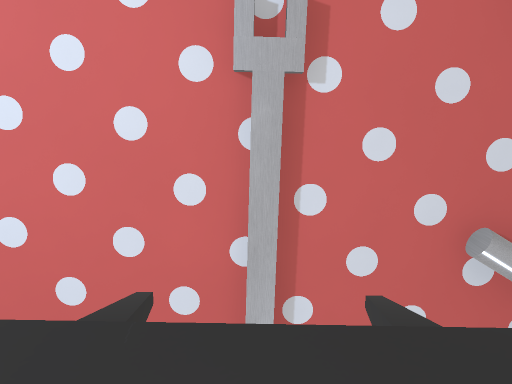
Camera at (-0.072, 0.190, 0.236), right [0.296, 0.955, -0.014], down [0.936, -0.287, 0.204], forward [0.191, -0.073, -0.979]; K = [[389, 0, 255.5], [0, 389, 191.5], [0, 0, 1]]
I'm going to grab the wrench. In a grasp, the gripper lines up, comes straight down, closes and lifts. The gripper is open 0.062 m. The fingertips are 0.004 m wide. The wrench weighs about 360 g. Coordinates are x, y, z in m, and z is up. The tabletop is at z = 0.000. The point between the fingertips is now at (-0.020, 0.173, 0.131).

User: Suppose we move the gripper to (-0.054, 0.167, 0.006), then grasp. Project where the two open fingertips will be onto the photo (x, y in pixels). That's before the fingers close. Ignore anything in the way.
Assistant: (181, 150) and (286, 152)

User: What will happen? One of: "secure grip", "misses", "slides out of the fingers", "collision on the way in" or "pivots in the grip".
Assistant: secure grip

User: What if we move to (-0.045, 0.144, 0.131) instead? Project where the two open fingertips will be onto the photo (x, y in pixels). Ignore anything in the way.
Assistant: (29, 247) and (245, 250)

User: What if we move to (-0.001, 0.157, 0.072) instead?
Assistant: (170, 283) and (307, 285)

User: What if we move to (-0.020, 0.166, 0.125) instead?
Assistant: (137, 294) and (338, 298)

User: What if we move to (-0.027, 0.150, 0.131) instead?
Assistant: (73, 298) and (284, 301)

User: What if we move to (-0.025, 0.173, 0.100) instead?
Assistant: (171, 246) and (339, 248)
